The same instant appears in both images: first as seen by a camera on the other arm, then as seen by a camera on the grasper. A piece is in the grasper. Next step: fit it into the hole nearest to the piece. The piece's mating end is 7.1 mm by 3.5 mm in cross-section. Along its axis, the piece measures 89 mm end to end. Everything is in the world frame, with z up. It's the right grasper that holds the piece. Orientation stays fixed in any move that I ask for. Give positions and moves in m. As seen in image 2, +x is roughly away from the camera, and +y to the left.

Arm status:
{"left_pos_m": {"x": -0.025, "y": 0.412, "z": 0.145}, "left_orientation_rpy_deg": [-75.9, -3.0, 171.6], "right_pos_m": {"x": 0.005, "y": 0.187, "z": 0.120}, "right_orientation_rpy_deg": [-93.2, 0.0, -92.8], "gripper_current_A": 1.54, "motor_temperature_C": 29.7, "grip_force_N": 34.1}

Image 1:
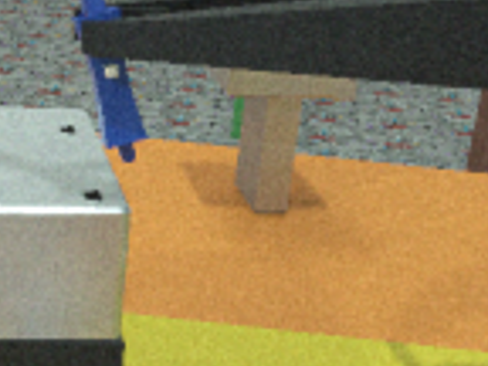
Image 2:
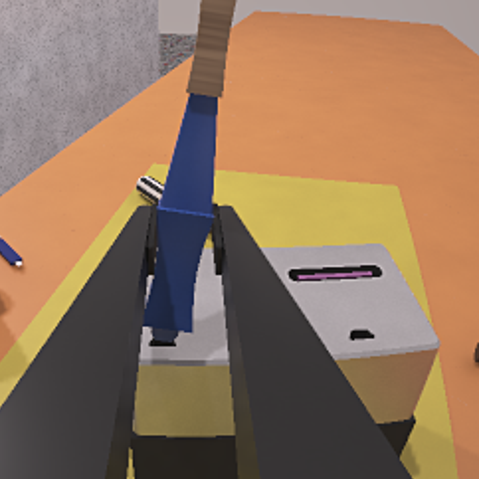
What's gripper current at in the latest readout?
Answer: 1.54 A
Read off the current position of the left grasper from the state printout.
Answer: {"x": -0.025, "y": 0.412, "z": 0.145}
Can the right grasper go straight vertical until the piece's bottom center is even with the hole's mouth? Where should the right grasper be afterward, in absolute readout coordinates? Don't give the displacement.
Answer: {"x": 0.005, "y": 0.187, "z": 0.111}
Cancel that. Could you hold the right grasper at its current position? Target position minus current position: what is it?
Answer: {"x": 0.000, "y": 0.000, "z": 0.000}
